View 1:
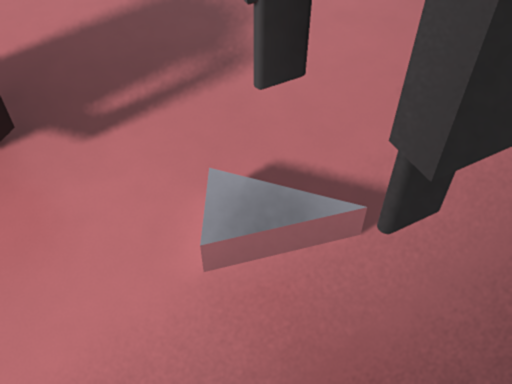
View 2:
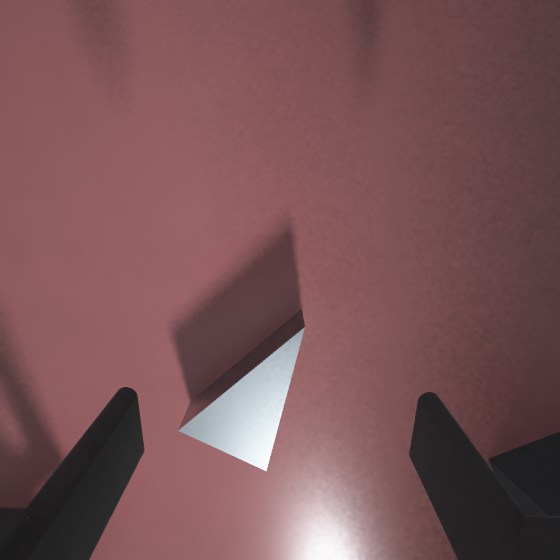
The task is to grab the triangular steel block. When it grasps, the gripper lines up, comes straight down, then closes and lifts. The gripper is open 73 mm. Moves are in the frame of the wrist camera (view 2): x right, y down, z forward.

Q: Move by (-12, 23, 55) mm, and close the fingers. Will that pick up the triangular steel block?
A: Yes.

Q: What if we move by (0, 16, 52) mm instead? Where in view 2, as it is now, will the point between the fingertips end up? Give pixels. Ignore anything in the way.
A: (278, 406)

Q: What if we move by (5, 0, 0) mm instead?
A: (295, 422)
